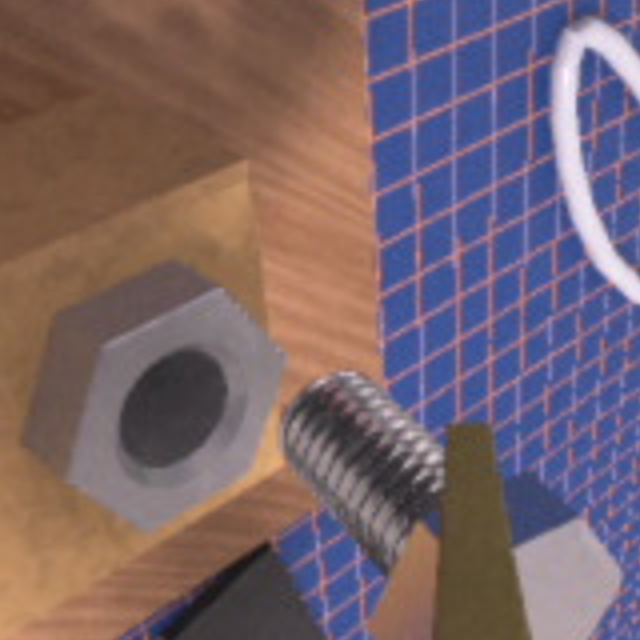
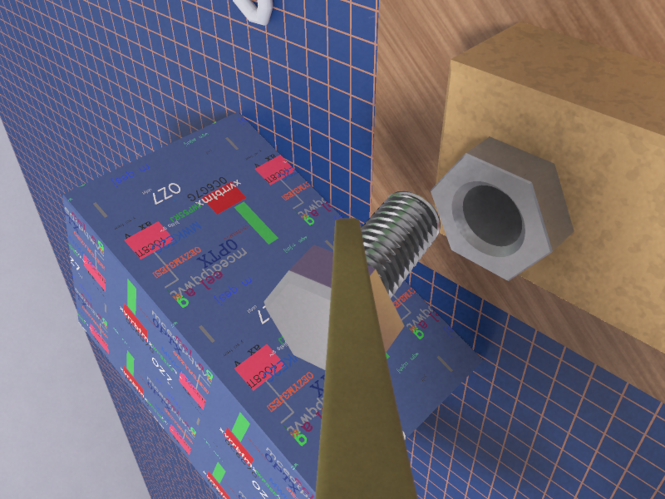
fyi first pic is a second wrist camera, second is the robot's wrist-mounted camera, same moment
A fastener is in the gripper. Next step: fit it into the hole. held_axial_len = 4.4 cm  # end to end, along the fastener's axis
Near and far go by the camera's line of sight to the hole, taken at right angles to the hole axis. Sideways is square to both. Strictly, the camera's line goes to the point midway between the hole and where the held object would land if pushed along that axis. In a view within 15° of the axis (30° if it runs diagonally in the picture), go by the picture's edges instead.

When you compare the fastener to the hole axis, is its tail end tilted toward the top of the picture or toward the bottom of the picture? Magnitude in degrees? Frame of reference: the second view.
down, 10°
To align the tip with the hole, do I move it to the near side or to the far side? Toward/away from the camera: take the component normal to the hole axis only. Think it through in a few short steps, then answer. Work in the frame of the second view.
The second view: tip at (412, 217), hole at (487, 220)
The first view: tip at (328, 420), hole at (184, 416)
Let g be the gap along the axis, d the offset away from the second view's camera, and s the offset downward in the second view
s ≈ -11.8 mm
In the second view it looks 13.3 mm out along the axis: 0.71 g + 0.71 d + 0.04 s = 13.3
In the first view it looks 15.2 mm out along the axis: 0.73 g - 0.27 d - 0.63 s = 15.2
Solving: g = 13.0 mm, d = 6.4 mm
Final answer: near side
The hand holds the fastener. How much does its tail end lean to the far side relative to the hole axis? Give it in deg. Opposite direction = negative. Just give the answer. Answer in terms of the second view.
-7
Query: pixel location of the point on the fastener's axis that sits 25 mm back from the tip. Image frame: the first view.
(432, 530)
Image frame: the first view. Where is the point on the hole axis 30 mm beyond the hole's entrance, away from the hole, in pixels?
(339, 526)
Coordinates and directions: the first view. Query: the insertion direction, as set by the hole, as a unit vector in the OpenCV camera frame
[-0.72, -0.46, 0.53]
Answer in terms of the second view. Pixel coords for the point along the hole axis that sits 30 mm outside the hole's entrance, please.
(411, 281)
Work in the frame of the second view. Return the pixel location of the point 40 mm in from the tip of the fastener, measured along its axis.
(327, 319)
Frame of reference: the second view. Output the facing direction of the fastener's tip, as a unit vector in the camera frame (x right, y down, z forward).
[0.52, -0.56, 0.65]
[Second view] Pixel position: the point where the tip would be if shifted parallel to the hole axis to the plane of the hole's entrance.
(443, 194)
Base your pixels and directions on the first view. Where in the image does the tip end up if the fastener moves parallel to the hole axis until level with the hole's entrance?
(264, 379)
